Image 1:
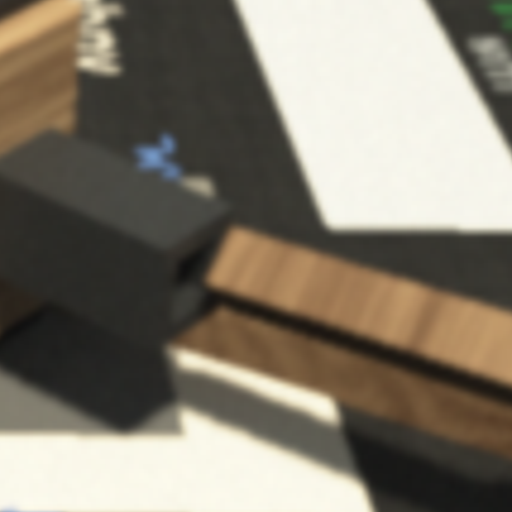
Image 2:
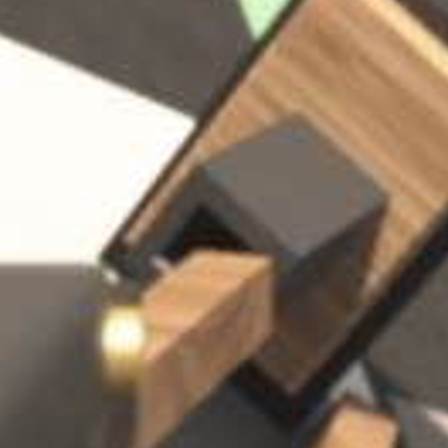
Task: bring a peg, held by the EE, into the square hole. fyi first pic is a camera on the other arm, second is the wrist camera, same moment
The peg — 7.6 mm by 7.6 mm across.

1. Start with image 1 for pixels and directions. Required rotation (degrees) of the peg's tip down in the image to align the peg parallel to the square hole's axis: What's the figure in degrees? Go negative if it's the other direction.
-6
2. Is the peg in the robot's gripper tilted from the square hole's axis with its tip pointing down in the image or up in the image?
Down
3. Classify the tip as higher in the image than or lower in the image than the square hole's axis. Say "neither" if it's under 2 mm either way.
Higher
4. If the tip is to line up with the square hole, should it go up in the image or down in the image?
Down
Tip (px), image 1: x=228, y=269
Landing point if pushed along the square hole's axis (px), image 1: x=216, y=263
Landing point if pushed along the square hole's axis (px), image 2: x=241, y=287
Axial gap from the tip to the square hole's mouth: 1.7 mm
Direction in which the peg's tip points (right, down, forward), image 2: [0.29, -0.29, 0.91]
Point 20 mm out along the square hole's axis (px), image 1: x=345, y=348
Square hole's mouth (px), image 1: x=195, y=279
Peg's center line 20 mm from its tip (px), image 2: x=165, y=350
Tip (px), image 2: x=234, y=292
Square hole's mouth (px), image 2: x=208, y=259
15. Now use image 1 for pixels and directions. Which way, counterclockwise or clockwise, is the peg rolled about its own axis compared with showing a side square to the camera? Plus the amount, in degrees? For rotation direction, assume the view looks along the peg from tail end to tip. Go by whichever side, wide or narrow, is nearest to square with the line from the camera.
Unclear from this view: somewhere between 35° clockwise and 0°. A closer look or another angle would help.
